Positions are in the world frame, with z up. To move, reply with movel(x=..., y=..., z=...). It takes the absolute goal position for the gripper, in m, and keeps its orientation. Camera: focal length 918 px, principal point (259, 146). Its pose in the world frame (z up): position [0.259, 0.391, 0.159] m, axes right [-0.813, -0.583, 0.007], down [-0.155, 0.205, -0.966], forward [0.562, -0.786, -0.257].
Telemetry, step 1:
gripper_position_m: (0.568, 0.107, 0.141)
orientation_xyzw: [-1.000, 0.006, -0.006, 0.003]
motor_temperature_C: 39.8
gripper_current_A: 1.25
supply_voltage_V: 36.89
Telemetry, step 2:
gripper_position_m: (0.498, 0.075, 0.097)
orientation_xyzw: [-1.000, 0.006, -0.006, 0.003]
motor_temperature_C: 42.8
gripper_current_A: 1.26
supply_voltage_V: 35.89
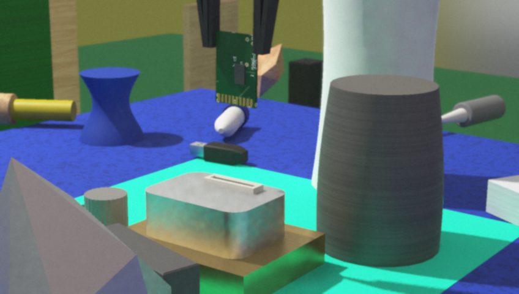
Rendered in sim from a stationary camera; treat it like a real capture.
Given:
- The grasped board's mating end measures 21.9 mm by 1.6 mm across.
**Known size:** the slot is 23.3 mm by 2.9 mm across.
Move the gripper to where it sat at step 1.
movel(x=0.568, y=0.107, z=0.141)
